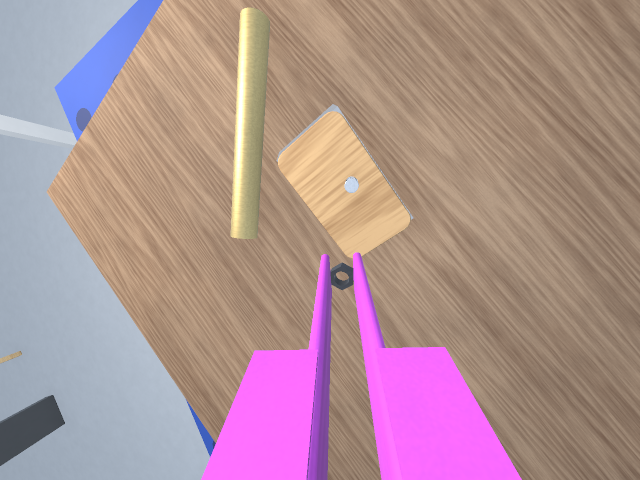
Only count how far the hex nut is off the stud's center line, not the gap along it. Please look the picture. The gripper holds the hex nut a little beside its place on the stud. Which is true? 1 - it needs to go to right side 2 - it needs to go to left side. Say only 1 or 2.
1
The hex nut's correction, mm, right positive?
1.2 mm
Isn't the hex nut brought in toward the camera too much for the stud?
No
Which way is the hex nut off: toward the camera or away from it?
Away from the camera, 38.0 mm.
